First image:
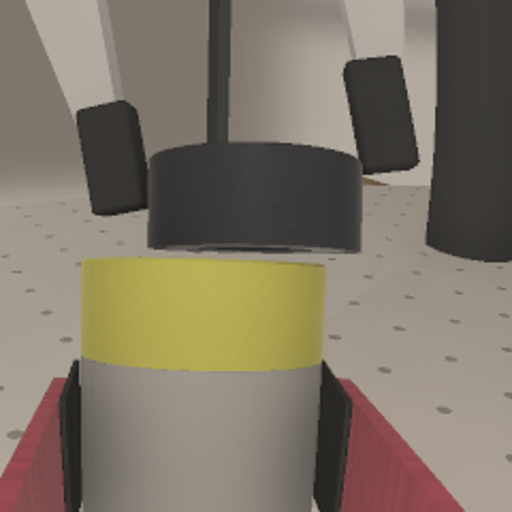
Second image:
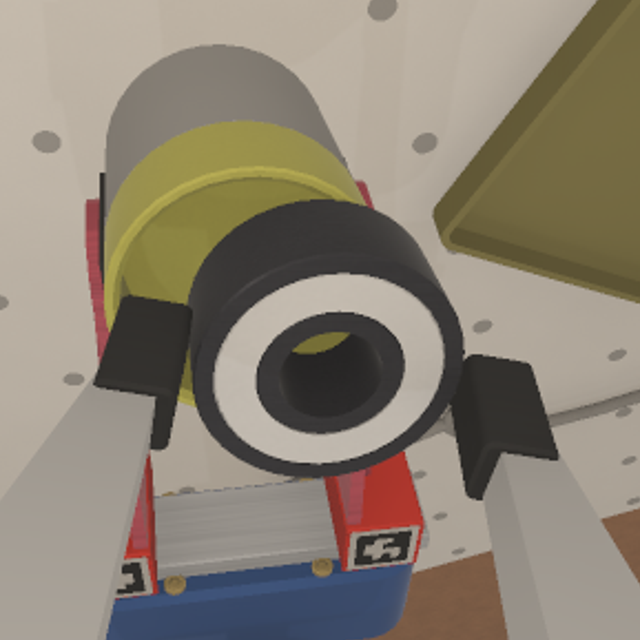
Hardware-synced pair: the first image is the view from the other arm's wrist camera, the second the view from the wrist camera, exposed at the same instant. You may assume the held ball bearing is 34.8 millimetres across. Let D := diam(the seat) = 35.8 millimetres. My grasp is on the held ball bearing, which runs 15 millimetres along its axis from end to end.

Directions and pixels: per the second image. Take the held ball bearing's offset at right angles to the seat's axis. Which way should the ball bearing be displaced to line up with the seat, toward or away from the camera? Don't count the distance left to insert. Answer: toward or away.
toward
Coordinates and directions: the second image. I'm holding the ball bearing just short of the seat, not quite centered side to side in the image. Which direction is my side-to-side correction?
Leftward.
